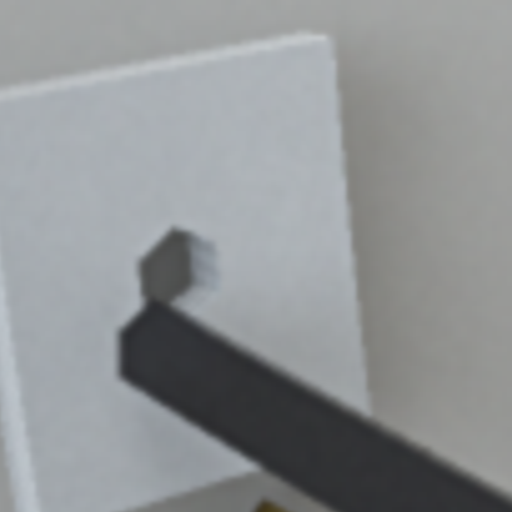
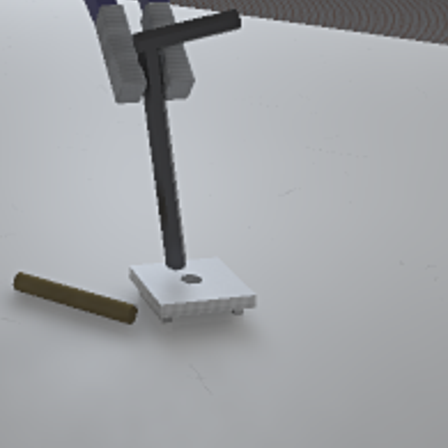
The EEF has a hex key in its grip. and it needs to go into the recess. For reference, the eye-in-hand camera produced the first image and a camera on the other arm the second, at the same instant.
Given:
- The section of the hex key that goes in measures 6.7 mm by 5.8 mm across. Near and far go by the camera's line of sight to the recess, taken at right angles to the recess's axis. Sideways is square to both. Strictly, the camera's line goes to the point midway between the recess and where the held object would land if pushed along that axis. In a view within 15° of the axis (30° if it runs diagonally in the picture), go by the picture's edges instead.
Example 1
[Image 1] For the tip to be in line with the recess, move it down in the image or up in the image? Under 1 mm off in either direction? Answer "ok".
Up
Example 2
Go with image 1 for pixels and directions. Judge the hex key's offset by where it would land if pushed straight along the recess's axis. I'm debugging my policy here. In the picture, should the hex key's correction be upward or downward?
Upward
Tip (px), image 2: [176, 265]
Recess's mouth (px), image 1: [180, 277]
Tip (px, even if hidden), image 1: [149, 342]
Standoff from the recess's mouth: 2.9 mm
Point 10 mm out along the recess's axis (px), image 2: [192, 249]
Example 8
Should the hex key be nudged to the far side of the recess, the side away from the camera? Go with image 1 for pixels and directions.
Yes
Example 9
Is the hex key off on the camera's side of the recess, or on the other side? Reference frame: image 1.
the camera's side
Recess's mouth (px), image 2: [191, 279]
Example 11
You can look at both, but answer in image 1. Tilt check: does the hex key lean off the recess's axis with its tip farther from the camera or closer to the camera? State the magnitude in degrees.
11° closer
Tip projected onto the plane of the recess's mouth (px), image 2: [176, 274]
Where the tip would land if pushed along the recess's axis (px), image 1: [130, 334]
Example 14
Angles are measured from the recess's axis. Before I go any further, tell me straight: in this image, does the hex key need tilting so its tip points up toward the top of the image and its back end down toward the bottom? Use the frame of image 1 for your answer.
No
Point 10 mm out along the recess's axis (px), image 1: [250, 303]
